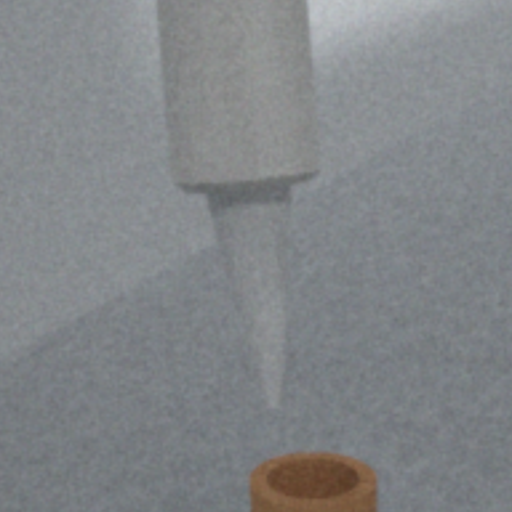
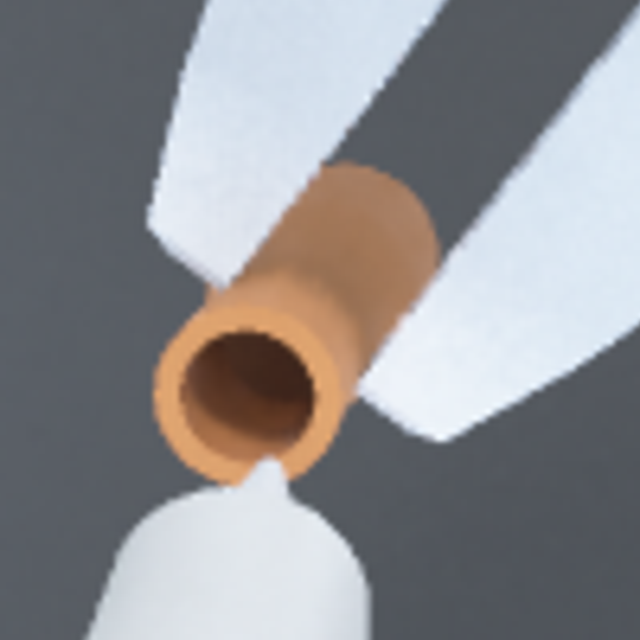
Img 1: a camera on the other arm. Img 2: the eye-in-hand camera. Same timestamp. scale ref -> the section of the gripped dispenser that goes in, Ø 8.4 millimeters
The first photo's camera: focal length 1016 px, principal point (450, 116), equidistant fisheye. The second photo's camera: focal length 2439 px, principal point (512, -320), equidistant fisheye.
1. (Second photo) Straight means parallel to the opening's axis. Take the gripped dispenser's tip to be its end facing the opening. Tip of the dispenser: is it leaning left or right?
Left.
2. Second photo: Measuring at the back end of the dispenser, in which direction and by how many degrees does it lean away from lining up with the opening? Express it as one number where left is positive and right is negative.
-2°
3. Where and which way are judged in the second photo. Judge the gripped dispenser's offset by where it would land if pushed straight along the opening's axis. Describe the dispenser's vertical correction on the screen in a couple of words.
Move it up
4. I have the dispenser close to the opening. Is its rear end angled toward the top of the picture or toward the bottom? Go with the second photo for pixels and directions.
Bottom
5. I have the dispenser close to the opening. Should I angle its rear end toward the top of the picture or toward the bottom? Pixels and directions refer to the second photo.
Top
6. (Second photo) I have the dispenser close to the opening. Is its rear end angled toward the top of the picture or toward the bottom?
Bottom
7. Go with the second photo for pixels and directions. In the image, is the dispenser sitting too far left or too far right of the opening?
Right
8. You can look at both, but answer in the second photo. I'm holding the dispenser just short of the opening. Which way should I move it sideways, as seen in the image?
Left.
